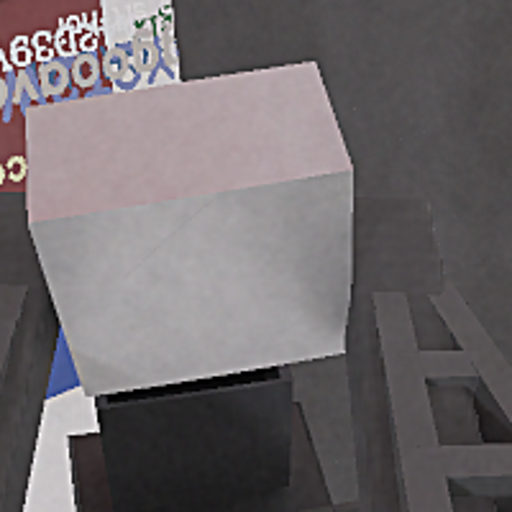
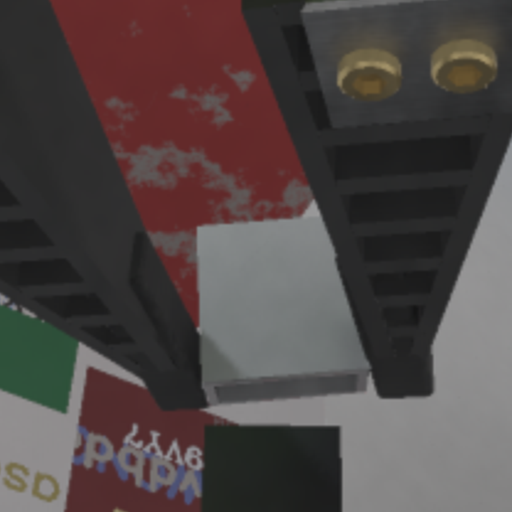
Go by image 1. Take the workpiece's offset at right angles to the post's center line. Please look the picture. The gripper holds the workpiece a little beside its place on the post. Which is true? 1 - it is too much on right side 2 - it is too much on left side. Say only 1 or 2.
1
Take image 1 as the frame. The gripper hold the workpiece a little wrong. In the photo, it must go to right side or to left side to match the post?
Left side
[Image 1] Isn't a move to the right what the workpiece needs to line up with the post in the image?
No
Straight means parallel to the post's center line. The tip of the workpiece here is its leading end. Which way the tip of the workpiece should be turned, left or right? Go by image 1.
It should be turned to the left.
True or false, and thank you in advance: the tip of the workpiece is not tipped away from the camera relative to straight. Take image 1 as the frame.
False
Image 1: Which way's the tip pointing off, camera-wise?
Away from the camera.
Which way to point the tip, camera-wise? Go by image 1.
Toward the camera.
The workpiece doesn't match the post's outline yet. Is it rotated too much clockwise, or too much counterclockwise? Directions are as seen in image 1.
It's rotated too much clockwise.
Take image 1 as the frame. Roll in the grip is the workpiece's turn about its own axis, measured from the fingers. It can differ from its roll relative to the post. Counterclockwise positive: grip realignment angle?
-10°
